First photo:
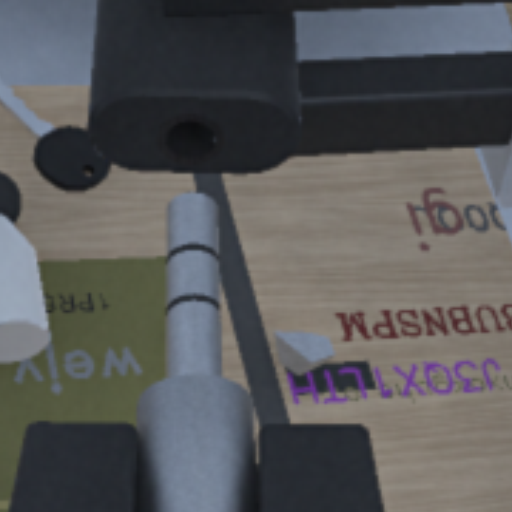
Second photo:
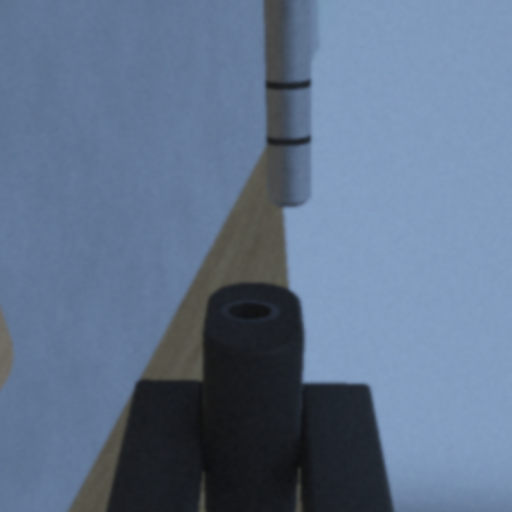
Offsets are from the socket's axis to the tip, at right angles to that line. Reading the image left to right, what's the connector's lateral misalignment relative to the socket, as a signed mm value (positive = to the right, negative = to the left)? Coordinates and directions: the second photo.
+6 mm
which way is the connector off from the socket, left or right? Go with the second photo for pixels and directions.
right
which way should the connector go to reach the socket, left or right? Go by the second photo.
left
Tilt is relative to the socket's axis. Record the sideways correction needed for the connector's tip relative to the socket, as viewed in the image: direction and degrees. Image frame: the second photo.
Left, 2.6°
